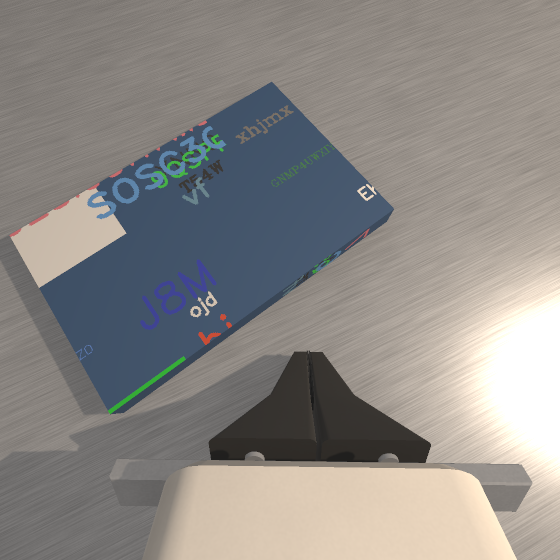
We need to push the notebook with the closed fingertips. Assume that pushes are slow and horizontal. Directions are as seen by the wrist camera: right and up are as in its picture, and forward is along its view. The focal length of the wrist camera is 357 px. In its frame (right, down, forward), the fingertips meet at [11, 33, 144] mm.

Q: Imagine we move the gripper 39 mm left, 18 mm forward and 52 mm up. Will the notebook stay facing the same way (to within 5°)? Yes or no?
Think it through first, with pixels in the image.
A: The push goes from [307, 361] to [217, 236].
In the image, it goes mostly up.
The center of mass is at [206, 228].
The push's line passes through the center of mass.
Pushing up, through the center of mass, slides it with almost no turn.
Answer: Yes
